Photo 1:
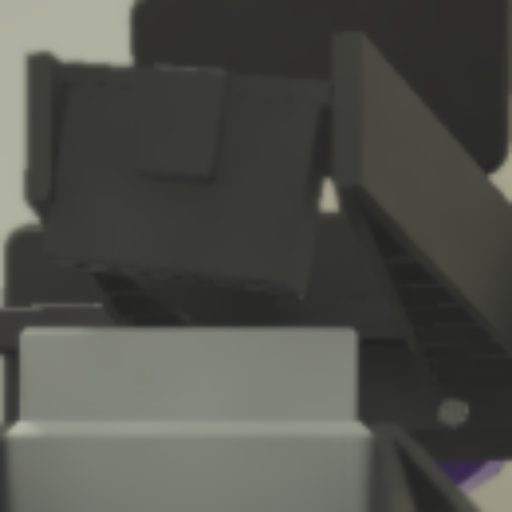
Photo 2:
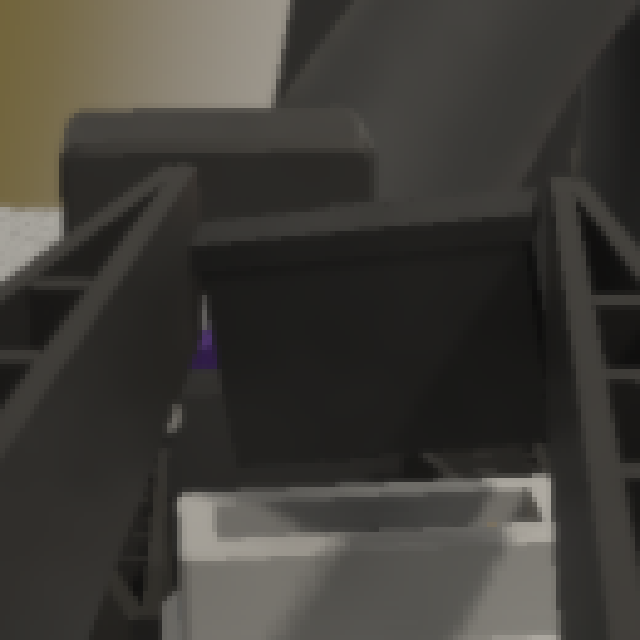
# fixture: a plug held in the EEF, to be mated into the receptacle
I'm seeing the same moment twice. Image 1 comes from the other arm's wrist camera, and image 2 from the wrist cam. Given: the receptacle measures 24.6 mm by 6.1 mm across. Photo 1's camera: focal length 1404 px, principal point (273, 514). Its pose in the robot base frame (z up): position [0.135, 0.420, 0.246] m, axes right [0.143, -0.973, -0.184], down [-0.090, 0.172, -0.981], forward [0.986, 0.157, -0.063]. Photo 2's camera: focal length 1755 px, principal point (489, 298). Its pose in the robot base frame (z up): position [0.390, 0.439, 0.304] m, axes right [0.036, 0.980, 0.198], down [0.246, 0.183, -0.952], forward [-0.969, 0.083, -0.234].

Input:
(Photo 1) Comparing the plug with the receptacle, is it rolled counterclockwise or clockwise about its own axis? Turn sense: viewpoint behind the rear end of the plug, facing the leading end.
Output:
Clockwise
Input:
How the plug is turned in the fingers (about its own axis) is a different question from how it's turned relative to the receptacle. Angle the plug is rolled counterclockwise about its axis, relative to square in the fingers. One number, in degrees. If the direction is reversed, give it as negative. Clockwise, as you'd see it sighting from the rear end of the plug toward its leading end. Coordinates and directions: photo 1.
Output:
-6
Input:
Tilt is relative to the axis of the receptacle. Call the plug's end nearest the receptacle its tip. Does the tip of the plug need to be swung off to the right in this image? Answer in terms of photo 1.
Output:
Yes.
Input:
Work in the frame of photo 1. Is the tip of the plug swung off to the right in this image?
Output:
No.
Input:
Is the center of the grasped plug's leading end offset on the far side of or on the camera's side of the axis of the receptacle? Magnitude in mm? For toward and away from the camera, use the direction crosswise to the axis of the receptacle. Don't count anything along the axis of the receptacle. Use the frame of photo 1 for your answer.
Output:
1.4 mm to the camera's side
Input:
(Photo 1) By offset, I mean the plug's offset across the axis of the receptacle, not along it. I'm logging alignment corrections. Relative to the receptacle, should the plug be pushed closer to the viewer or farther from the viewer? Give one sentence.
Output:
It should be pushed farther from the viewer.
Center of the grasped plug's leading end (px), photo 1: (173, 276)
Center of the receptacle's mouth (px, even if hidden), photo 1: (192, 335)
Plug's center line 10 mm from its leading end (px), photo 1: (190, 168)
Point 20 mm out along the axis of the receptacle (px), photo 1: (192, 118)
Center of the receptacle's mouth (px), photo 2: (377, 512)
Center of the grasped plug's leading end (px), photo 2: (398, 441)
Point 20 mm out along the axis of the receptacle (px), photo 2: (379, 261)
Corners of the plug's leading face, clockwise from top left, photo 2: (254, 438), (556, 414), (551, 444), (238, 469)
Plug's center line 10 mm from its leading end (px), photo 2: (378, 320)
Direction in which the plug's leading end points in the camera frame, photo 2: [0.13, 0.93, 0.34]
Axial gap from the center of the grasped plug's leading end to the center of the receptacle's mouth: 5.2 mm
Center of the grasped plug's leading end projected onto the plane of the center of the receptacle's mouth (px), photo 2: (397, 503)
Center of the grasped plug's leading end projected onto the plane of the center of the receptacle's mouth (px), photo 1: (173, 333)
